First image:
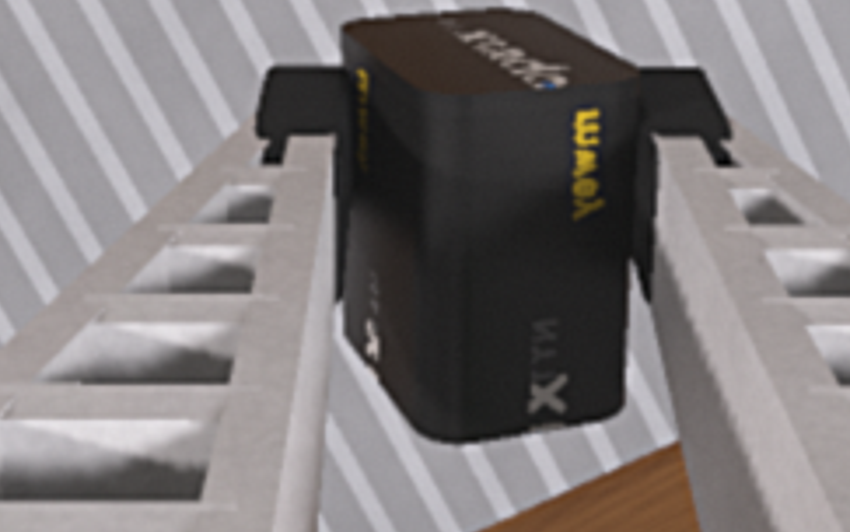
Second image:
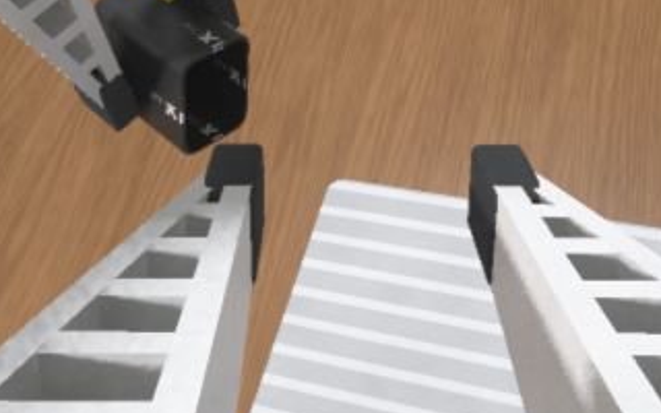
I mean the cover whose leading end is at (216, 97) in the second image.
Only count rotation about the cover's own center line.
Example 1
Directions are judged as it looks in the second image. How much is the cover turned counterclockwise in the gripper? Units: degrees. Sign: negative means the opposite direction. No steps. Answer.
-19

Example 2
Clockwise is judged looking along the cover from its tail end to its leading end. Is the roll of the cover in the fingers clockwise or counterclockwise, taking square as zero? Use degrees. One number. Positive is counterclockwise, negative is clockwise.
19

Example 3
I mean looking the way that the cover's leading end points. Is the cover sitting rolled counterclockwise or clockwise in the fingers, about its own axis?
Counterclockwise

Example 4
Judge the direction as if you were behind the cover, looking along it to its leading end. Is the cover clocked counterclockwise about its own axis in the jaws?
Yes
